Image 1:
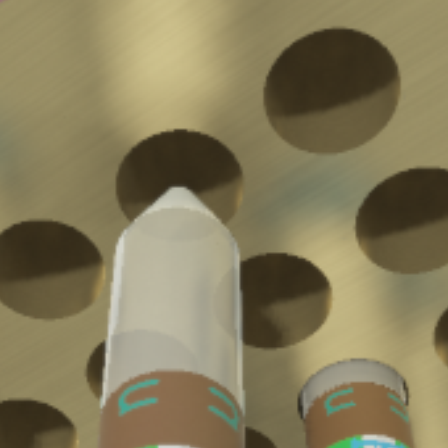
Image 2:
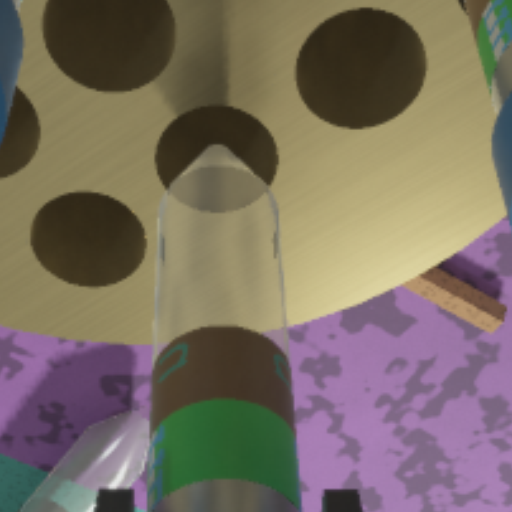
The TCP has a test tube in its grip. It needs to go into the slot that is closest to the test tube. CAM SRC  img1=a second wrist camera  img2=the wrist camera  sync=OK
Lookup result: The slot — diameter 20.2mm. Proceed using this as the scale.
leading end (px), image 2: (217, 156)
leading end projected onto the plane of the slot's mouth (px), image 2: (217, 153)
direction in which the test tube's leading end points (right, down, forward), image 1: [0.03, -0.71, 0.70]
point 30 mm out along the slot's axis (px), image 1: (180, 305)
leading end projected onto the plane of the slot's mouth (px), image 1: (179, 195)
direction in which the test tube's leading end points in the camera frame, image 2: [-0.01, -0.73, 0.69]
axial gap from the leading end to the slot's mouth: 1.1 mm
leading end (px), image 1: (179, 199)
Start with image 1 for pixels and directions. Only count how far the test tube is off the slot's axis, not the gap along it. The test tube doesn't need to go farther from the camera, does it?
No, it doesn't.
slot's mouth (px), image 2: (216, 160)
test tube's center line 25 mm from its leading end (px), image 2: (219, 250)
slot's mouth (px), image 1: (179, 187)
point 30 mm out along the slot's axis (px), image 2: (214, 273)
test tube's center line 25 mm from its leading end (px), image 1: (176, 295)
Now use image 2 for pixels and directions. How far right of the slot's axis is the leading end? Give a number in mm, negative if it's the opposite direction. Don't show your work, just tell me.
0.1
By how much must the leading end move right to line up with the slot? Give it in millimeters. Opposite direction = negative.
-0.1
